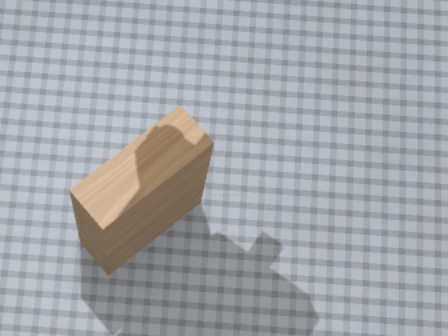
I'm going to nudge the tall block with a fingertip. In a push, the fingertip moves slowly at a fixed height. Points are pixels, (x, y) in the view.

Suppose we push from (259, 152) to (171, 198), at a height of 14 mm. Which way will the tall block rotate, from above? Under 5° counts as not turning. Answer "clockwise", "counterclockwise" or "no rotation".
no rotation
